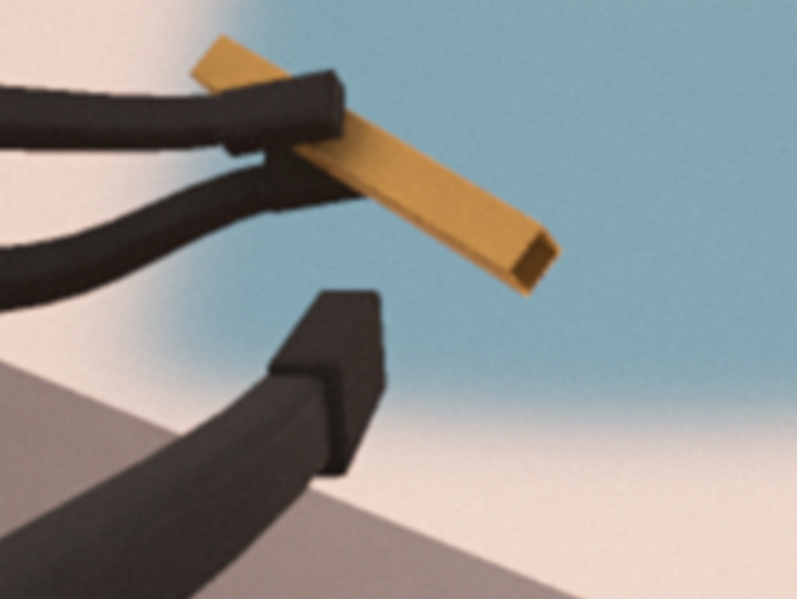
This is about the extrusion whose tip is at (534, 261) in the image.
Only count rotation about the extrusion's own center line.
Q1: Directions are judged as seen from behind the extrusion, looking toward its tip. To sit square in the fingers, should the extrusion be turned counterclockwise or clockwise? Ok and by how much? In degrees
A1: 8.0° counterclockwise

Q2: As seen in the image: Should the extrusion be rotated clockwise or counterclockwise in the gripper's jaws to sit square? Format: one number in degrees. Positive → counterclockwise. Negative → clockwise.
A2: -8.0

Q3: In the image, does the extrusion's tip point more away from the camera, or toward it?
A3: Toward

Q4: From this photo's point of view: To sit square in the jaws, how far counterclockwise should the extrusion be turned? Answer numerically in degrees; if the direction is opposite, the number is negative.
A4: -8.0
